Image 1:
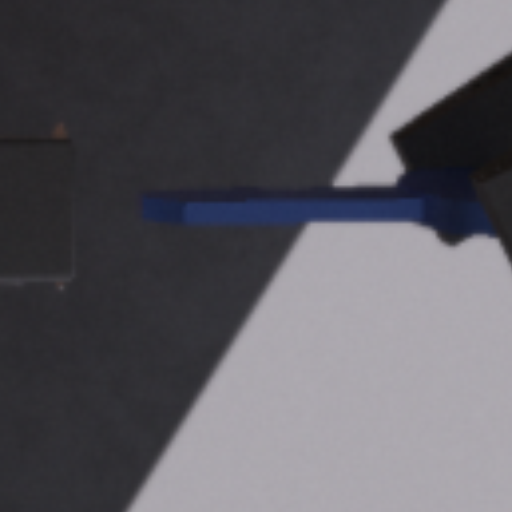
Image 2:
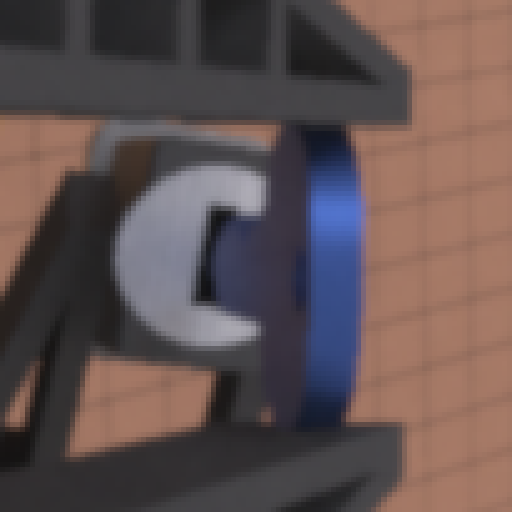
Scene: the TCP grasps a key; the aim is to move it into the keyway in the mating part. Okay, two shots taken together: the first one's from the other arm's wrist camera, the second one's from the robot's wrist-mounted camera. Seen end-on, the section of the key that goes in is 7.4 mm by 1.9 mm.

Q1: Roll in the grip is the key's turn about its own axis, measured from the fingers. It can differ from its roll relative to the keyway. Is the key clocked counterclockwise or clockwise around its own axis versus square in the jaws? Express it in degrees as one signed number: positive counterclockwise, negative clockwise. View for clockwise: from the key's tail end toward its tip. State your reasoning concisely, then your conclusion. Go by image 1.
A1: Across its tip, its midline runs from (139, 217) to (140, 194)
Square in the fingers, that would run from (139, 217) to (140, 194)
So it's rolled about 0°
So: 0

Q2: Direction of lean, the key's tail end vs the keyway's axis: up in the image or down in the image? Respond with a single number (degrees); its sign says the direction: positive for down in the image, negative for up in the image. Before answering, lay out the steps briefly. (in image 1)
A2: Tip at (139, 205)
20 mm back along its center line: (371, 202)
If it were straight, that would be at (371, 203)
The difference has a component of 0.6 px up in the image
At about 11.57 px/mm, that's 0.6 / 11.57 = 0.1 mm
Its tail end leans asin(0.1 / 20) = 0° that way
So: 0
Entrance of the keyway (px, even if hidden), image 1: (59, 206)
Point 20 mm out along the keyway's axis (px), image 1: (298, 203)
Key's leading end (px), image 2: (228, 258)
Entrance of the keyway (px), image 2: (213, 255)
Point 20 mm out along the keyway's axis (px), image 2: (258, 265)
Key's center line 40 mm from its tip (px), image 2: (332, 281)
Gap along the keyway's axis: 6.5 mm
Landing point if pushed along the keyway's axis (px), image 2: (214, 255)
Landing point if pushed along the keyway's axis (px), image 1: (59, 206)
